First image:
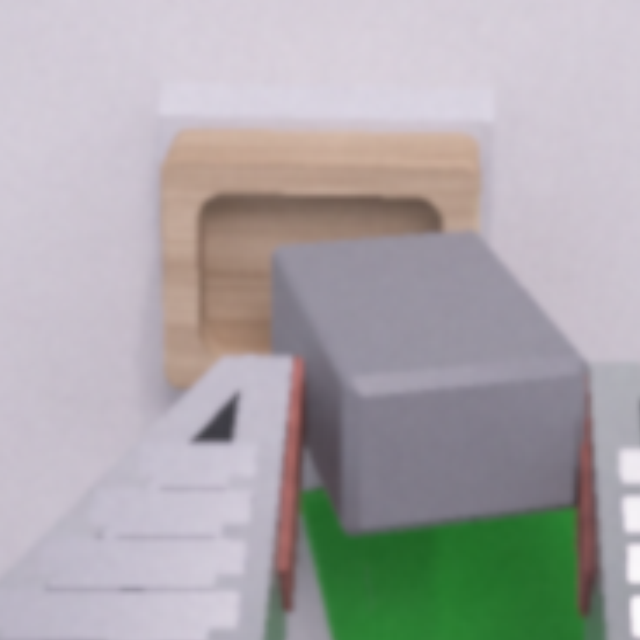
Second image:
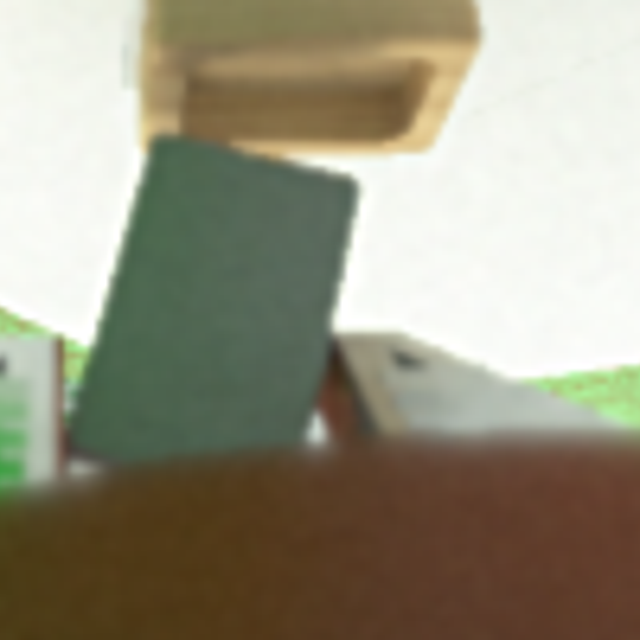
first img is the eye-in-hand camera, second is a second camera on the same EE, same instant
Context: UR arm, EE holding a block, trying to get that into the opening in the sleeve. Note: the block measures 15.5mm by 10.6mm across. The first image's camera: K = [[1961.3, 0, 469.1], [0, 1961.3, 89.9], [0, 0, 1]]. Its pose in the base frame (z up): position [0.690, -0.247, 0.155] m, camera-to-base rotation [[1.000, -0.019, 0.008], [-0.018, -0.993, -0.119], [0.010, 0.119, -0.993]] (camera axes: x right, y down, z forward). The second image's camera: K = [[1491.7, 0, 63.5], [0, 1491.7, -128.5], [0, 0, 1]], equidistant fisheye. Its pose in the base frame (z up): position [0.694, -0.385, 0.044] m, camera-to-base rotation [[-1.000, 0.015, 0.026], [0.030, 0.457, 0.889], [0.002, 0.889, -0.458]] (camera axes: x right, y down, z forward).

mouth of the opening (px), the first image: (320, 279)
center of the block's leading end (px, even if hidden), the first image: (374, 301)
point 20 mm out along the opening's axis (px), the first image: (299, 392)
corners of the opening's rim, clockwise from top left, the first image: (195, 192), (444, 196), (440, 363), (199, 359)
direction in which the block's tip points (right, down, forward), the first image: [-0.28, -0.26, 0.92]
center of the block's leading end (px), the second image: (251, 177)
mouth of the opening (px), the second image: (304, 104)
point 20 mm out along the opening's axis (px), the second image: (326, 356)
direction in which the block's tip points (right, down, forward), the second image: [0.27, -0.78, 0.57]
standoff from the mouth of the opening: 6 mm
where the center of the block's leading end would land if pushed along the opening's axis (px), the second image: (246, 109)
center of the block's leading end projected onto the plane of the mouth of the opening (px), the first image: (377, 272)

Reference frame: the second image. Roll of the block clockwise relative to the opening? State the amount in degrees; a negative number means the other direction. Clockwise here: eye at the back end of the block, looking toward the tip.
0

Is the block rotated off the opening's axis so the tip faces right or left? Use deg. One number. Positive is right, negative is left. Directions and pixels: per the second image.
16

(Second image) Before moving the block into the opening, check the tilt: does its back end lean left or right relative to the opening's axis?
left
